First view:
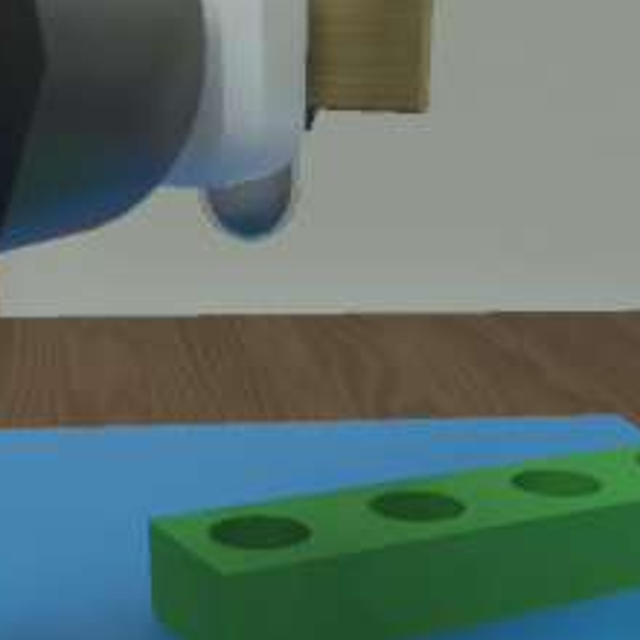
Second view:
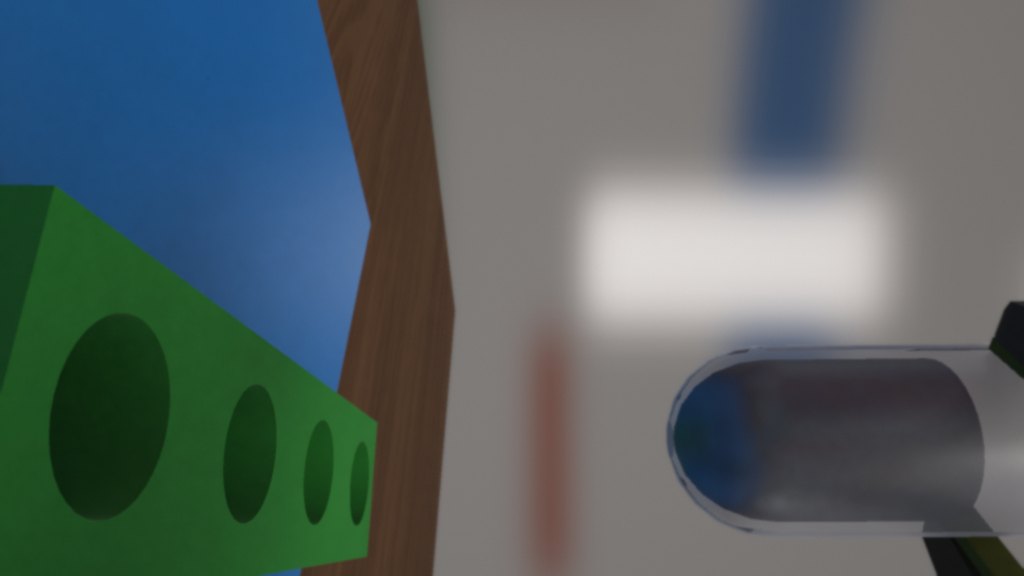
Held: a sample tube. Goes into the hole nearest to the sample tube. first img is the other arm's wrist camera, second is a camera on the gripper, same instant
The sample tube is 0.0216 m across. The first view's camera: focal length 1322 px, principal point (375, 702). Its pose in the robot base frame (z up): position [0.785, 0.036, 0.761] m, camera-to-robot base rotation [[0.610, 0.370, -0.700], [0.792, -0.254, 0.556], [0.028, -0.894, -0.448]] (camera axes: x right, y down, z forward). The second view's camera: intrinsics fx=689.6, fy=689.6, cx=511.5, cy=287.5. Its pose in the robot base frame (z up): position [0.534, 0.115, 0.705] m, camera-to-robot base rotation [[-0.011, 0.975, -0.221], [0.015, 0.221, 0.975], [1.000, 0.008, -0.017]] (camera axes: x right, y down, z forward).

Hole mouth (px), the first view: (259, 532)
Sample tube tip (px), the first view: (250, 239)
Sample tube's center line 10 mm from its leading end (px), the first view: (248, 190)
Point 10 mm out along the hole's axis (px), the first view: (259, 491)
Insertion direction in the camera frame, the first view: [-0.03, 0.89, 0.45]
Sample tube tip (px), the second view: (669, 439)
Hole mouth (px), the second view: (118, 413)
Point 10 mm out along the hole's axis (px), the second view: (198, 414)
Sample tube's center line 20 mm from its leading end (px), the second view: (843, 438)
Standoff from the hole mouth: 67.1 mm
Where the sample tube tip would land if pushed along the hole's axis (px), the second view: (101, 433)
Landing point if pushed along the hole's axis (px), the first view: (254, 537)
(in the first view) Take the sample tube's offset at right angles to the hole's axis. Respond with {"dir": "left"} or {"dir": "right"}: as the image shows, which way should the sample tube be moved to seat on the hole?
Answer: {"dir": "right"}
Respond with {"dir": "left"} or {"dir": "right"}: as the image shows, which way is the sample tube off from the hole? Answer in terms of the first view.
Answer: {"dir": "left"}
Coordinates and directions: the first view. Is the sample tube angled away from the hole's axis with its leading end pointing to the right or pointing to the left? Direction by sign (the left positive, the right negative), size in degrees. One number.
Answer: -1.2
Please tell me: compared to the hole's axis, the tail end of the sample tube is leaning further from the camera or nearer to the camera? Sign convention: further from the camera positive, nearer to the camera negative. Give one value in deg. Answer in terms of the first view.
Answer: 0.5
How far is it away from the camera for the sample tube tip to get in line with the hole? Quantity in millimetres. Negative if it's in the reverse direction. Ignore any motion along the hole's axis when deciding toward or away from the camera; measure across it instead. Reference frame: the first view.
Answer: 3.6
